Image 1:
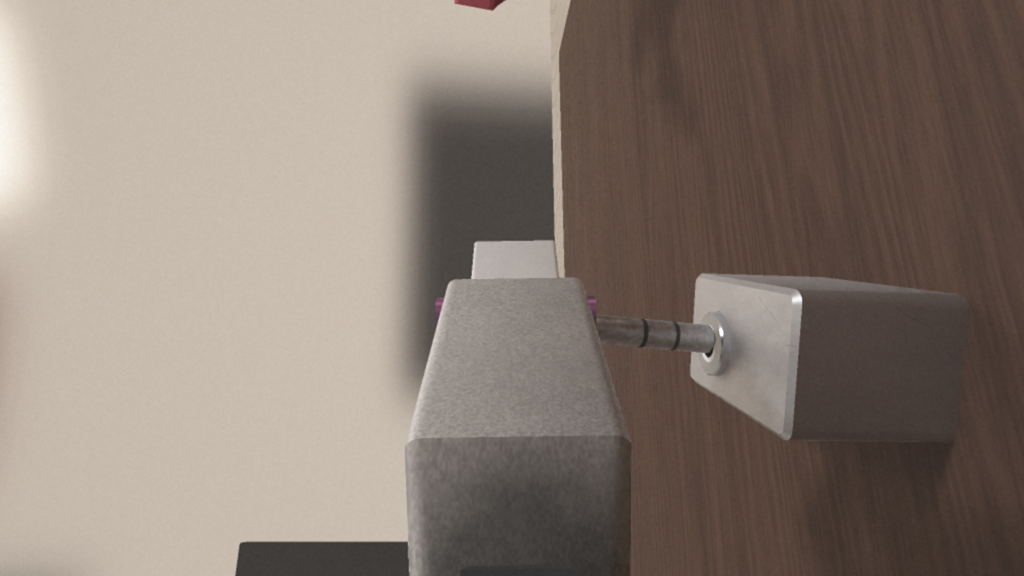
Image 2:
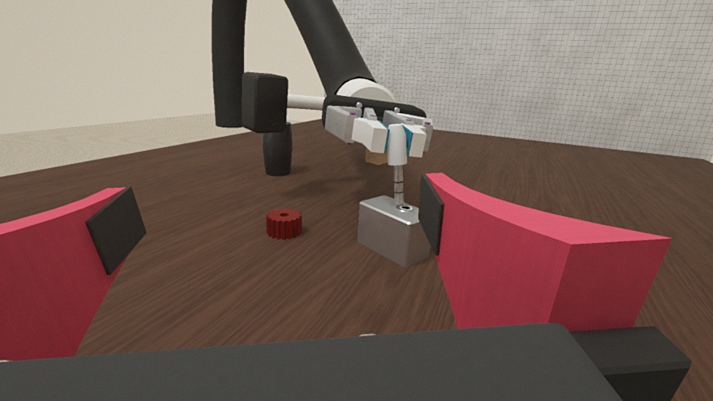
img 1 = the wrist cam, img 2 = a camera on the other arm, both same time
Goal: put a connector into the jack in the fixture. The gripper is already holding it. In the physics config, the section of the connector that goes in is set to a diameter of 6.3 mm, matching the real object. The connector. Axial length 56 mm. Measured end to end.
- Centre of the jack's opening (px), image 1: (708, 343)
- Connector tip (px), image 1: (710, 339)
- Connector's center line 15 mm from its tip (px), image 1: (648, 333)
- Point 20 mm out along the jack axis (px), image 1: (624, 341)
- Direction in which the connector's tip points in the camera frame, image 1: [0.97, 0.10, 0.20]
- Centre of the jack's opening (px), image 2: (405, 207)
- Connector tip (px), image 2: (399, 204)
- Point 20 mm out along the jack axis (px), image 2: (408, 180)
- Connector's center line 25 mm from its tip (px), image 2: (397, 170)
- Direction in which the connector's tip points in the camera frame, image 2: [0.09, 0.95, 0.30]
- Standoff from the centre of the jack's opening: 1.5 mm
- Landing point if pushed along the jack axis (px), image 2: (399, 206)
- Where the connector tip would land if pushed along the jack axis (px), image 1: (717, 339)

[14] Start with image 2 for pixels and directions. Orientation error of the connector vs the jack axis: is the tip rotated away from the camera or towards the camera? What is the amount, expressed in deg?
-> 1° towards

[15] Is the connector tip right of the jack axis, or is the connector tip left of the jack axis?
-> Left

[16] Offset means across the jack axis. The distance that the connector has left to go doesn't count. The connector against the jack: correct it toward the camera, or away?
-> toward the camera

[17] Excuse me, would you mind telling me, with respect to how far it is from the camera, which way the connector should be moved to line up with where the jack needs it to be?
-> Nearer the camera

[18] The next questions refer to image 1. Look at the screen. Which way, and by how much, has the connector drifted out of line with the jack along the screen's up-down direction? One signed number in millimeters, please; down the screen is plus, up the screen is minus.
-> -1.0 mm
